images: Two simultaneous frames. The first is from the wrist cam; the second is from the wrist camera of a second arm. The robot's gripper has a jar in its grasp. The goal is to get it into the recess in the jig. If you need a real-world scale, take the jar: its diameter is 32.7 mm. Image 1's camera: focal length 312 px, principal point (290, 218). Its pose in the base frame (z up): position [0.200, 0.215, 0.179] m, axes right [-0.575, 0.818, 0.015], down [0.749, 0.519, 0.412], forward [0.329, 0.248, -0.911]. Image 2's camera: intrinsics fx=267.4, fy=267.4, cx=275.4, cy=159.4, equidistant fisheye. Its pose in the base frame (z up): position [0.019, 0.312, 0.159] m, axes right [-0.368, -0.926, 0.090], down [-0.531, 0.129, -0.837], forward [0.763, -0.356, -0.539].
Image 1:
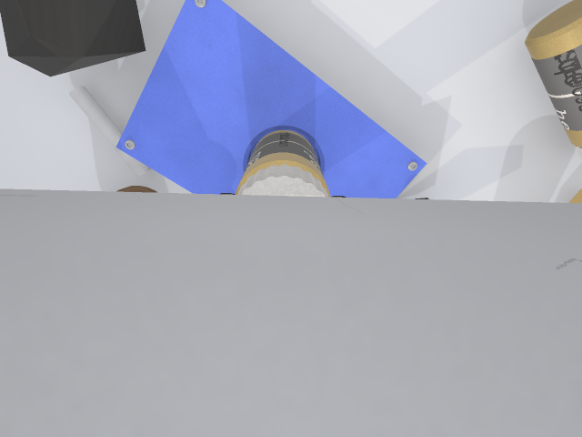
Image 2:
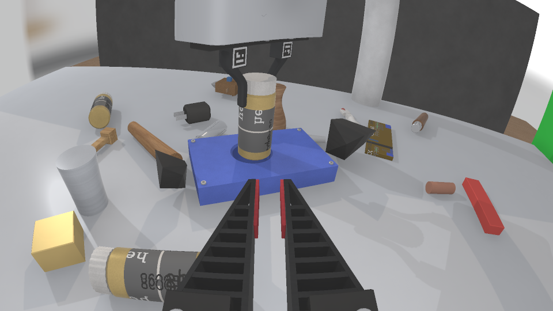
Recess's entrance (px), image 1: (284, 167)
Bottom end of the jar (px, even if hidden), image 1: (283, 161)
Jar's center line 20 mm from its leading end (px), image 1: (283, 172)
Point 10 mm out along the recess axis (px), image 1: (283, 172)
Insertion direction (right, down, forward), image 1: [-0.01, -0.41, 0.91]
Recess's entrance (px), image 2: (251, 151)
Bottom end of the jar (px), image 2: (254, 152)
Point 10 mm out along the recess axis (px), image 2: (252, 142)
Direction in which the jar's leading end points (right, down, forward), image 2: [-0.09, 0.84, 0.54]
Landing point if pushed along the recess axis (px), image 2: (254, 152)
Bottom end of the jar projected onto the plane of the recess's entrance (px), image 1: (283, 161)

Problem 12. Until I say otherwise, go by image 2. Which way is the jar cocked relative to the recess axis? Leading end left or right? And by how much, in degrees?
0°

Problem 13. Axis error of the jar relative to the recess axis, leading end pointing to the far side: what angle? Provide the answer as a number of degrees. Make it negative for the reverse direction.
0

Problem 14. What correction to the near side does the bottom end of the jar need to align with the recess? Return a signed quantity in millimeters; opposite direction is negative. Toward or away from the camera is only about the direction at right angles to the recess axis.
-1.8

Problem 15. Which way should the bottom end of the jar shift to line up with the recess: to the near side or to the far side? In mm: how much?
1.8 mm to the far side

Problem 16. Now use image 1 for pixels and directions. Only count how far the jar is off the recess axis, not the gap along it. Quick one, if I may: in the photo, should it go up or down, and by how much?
Down, 3.1 mm

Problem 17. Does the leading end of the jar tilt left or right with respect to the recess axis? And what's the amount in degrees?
0°
